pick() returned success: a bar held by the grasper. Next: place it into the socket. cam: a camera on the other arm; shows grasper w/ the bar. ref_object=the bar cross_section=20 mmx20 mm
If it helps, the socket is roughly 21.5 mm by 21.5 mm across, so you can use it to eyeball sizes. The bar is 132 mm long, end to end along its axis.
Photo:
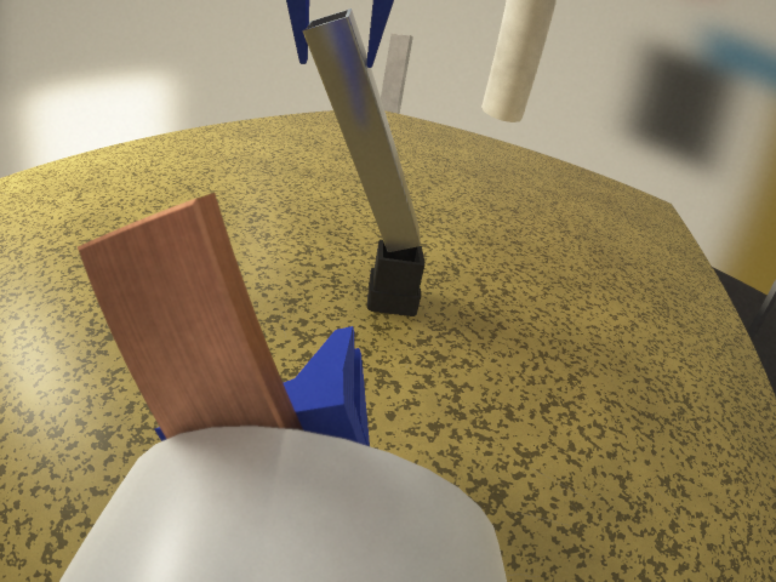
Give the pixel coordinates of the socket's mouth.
[401, 251]
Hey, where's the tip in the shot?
[403, 237]
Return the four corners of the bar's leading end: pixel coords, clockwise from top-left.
[386, 230], [418, 223], [420, 246], [387, 252]
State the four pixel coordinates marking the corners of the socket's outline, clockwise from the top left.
[383, 241], [417, 246], [420, 262], [383, 257]
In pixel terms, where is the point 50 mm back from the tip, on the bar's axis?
[380, 169]
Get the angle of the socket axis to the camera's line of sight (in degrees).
64°
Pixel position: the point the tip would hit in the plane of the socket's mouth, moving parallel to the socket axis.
[400, 249]
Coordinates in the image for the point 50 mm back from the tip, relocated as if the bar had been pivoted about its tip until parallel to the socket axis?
[418, 156]
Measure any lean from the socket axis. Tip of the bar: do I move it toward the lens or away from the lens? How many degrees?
Toward the lens, 22°
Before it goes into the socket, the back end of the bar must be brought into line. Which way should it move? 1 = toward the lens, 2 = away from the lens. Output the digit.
2
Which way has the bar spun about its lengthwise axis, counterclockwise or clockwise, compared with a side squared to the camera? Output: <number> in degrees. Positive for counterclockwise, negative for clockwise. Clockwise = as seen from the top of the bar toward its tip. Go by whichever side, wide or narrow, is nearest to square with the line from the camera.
-10
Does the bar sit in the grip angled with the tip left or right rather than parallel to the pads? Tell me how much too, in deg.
Right, 21°
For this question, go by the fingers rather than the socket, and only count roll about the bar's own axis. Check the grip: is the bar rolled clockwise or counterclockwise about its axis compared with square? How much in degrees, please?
0°
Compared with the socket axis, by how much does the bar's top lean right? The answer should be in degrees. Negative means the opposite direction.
-21
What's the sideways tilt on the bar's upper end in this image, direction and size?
Left, 21°
